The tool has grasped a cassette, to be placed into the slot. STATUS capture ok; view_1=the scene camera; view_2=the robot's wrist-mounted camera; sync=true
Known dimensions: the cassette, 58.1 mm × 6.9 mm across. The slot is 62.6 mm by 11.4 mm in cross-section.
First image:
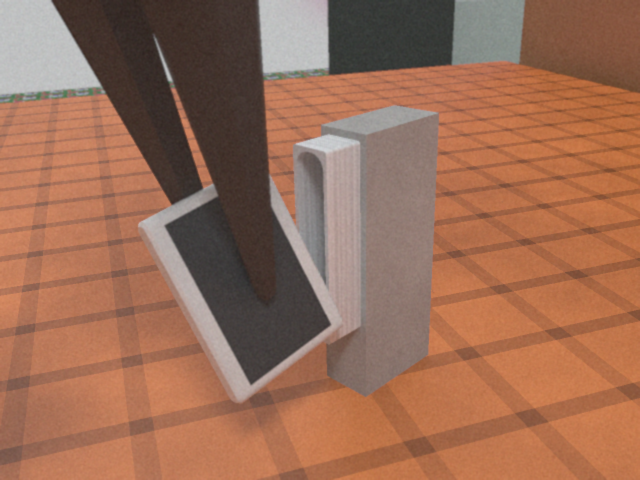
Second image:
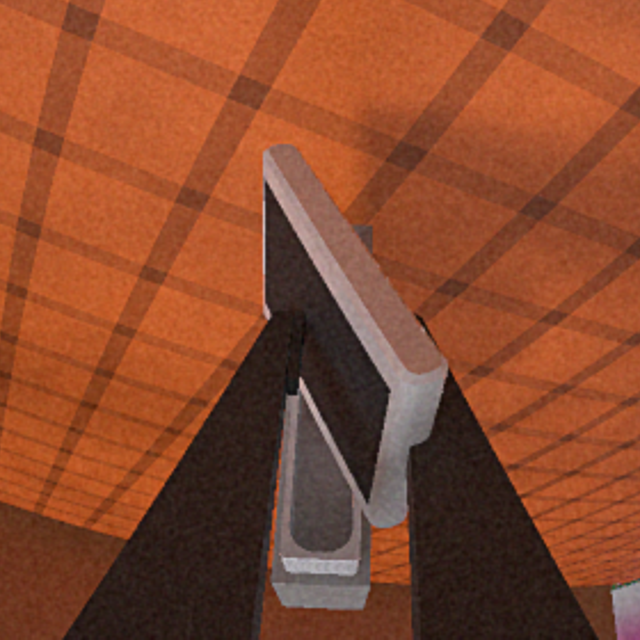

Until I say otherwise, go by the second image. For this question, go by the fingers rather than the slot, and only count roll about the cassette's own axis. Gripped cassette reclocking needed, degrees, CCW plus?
-25°
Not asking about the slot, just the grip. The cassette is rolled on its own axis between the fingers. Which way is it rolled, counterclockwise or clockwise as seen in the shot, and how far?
Counterclockwise, 25°
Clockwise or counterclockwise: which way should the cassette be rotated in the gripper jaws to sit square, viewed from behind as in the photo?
Clockwise
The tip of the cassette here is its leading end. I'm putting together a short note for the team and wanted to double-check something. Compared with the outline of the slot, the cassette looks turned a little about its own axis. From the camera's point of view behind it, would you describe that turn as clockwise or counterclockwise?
Counterclockwise
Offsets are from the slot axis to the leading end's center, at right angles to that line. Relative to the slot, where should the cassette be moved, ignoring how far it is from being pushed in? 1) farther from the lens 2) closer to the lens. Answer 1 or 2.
1
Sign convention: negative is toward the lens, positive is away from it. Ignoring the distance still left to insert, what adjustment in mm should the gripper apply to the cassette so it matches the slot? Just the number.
2.8
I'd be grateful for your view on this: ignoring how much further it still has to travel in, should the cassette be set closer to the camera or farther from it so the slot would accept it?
farther
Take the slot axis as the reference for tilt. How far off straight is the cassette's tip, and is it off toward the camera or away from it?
11°, toward the camera
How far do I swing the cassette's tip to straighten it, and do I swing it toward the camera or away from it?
11°, away from the camera
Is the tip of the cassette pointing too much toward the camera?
Yes
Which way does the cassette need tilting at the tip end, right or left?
Right
